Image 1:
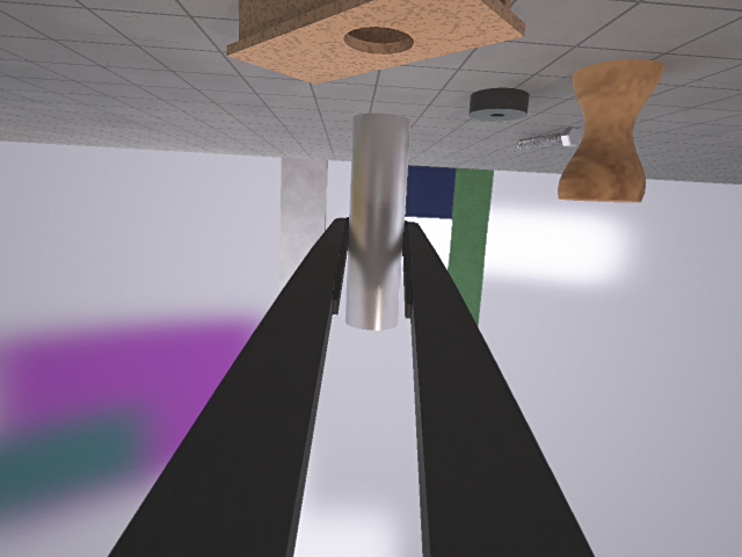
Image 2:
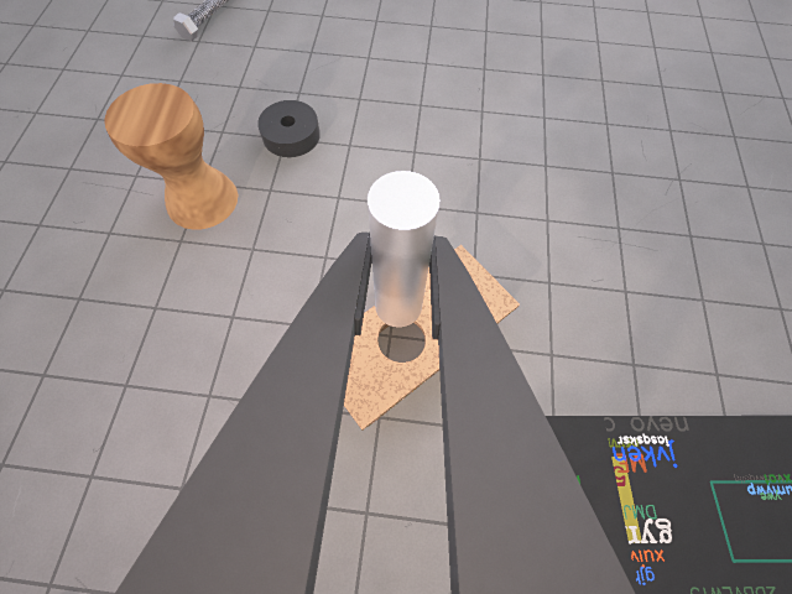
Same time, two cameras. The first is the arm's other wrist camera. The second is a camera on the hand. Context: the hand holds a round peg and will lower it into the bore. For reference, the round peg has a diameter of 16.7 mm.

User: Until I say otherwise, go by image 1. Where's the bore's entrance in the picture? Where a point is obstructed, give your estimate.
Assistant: (378, 41)
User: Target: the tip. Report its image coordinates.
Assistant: (381, 119)
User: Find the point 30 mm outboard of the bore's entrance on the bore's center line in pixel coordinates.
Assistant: (372, 158)
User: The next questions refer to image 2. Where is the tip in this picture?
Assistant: (398, 305)
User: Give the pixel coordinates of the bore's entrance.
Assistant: (401, 339)
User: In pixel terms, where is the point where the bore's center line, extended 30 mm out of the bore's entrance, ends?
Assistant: (404, 308)
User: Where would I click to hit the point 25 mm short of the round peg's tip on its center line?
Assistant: (400, 272)
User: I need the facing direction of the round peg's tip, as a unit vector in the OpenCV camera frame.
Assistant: [-0.01, 0.42, 0.91]
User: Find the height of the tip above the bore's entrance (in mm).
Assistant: 18.5
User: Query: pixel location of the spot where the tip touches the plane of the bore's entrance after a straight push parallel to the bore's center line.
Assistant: (397, 324)
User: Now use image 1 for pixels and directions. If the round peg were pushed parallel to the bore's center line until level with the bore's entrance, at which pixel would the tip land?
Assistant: (385, 50)
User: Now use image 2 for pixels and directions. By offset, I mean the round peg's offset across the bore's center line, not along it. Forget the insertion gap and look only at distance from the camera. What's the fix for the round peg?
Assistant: Move it toward the camera.
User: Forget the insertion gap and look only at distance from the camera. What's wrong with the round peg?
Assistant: Too far from the camera.
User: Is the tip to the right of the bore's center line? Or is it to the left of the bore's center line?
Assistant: left
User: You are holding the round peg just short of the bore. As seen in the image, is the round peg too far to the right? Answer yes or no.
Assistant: No
